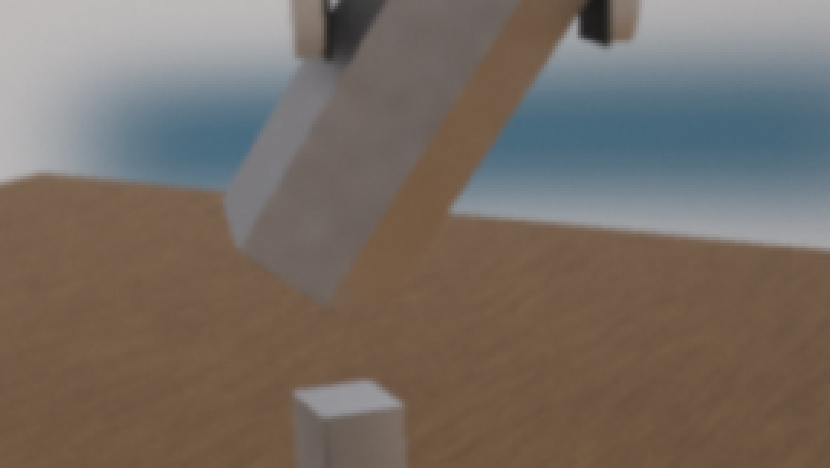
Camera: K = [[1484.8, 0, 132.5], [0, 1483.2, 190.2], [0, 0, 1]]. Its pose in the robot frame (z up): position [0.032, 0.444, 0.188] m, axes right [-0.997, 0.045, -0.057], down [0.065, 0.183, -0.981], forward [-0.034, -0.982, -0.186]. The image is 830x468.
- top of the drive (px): [347, 398]
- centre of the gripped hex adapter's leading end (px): [301, 255]
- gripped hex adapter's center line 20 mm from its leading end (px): [397, 100]
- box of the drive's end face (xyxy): [291, 380, 405, 418]
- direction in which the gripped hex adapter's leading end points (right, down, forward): [-0.44, 0.81, 0.39]
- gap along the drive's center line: 16.8 mm
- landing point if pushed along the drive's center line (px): [307, 404]
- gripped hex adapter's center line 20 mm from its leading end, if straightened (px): [294, 69]

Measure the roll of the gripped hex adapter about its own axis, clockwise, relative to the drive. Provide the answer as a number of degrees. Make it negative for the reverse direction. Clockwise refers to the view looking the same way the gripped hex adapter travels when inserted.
34

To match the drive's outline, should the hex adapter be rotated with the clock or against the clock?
against

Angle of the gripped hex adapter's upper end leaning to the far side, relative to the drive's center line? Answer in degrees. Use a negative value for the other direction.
-12

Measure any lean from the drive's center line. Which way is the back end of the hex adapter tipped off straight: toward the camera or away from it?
The back end is tipped toward the camera.

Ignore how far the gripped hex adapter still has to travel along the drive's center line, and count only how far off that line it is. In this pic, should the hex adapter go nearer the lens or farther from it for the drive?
Farther

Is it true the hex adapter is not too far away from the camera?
Yes

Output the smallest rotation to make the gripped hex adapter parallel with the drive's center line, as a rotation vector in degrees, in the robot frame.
[16, 29, 0]

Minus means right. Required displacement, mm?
-4.4 mm

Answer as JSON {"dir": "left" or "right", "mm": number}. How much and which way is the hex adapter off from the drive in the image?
{"dir": "left", "mm": 4.4}

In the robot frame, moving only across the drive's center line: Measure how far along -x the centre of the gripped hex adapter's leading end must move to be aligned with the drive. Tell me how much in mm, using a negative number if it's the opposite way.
4.6

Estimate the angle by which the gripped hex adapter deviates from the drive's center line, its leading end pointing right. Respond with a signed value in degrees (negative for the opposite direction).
-31

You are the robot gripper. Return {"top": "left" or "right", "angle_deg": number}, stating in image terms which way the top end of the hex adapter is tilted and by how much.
{"top": "right", "angle_deg": 31}

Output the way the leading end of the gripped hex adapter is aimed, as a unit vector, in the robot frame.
[0.48, -0.26, -0.84]
